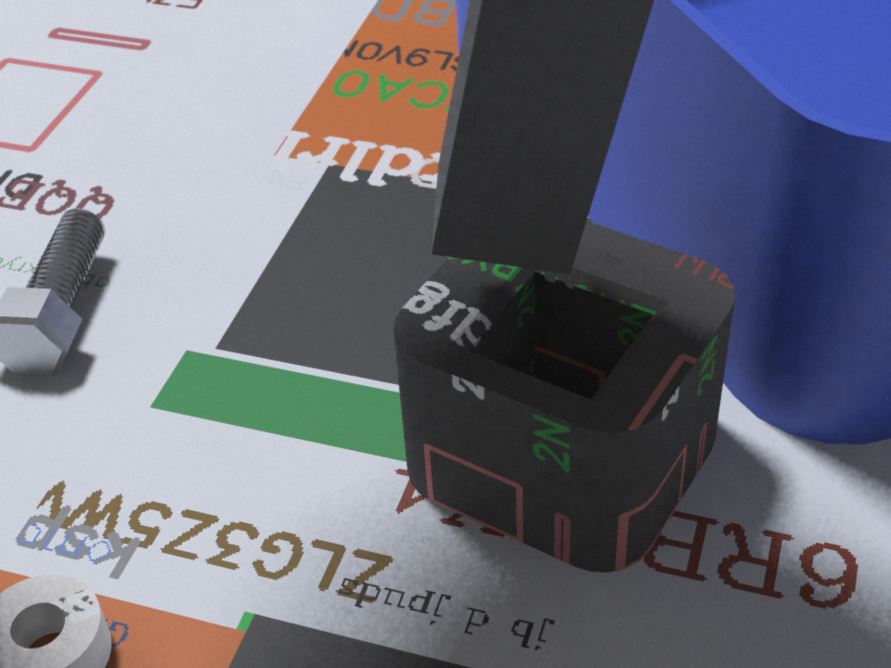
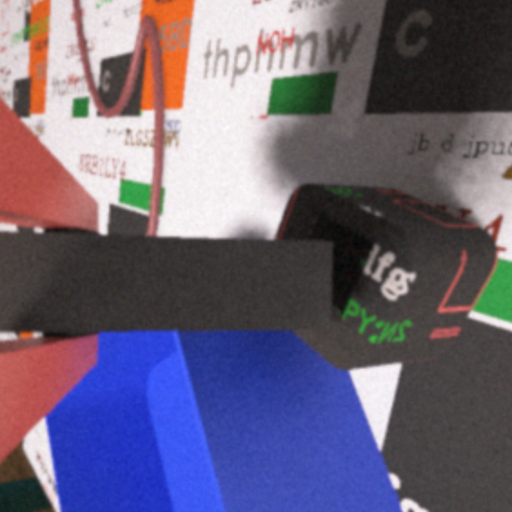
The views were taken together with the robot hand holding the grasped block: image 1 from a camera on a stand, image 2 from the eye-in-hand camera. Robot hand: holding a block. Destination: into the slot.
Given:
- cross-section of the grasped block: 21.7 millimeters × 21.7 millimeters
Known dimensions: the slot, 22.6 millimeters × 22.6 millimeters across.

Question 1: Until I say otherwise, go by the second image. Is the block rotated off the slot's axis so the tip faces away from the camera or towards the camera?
Towards
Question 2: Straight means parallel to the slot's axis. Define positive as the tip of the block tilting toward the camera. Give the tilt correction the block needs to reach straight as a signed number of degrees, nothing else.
-11.5
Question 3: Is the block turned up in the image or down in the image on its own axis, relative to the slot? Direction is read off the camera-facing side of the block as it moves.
Up
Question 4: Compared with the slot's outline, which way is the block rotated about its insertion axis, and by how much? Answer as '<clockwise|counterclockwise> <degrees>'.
counterclockwise 29.3
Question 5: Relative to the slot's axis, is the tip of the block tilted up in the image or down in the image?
Down
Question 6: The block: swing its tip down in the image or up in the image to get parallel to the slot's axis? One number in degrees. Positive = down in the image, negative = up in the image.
-2.3
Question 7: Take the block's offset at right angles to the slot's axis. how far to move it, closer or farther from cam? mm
farther, 9.6 mm
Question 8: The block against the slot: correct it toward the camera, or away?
away
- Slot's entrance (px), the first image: [561, 323]
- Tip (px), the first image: [501, 220]
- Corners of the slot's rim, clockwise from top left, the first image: [534, 262], [653, 305], [591, 390], [467, 342]
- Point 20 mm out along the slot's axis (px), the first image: [563, 228]
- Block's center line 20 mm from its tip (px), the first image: [525, 121]
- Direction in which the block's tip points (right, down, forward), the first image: [-0.15, 0.68, 0.72]
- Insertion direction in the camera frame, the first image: [0.05, 0.72, 0.69]
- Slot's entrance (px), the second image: [325, 261]
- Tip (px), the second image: [307, 285]
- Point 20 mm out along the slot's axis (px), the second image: [271, 262]
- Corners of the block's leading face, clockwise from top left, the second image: [287, 249], [332, 244], [331, 326], [286, 321]
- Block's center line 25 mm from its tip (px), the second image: [220, 284]
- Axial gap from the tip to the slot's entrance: 16.6 mm
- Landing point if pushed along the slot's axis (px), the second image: [352, 283]
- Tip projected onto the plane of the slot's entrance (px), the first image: [503, 297]
